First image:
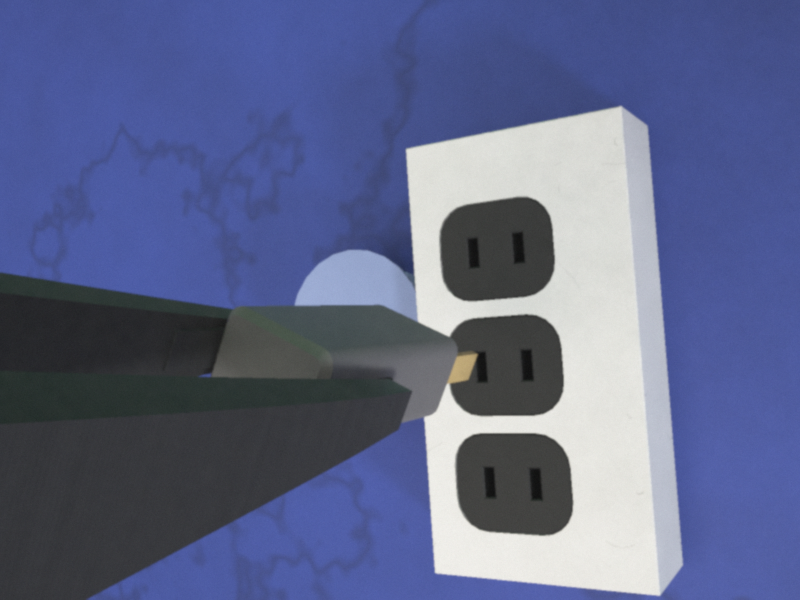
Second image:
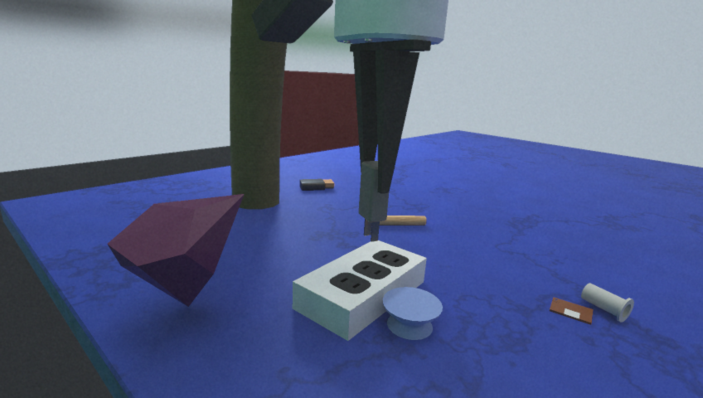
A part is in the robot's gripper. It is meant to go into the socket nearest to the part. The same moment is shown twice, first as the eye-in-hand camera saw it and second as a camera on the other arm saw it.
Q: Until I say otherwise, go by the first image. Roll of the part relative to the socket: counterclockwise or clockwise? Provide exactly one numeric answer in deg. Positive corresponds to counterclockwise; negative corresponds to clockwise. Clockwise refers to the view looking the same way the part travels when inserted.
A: -26

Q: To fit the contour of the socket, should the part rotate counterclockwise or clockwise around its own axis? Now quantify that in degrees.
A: 26° counterclockwise

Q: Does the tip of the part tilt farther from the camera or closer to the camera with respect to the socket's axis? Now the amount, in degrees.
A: 0°

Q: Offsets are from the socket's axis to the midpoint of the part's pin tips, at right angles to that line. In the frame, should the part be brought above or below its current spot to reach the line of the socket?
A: Below
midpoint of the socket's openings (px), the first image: (503, 365)
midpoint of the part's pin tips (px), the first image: (447, 353)
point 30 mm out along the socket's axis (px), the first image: (450, 375)
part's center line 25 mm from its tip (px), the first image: (389, 360)
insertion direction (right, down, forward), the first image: [0.50, 0.00, 0.86]
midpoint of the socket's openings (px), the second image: (371, 269)
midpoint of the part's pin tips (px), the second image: (370, 238)
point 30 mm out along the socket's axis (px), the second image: (374, 238)
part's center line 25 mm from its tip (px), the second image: (372, 210)
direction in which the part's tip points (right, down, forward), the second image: [-0.05, 0.95, 0.32]
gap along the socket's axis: 31 mm
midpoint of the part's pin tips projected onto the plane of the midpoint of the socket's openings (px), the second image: (368, 271)
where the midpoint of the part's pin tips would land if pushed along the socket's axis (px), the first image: (502, 346)
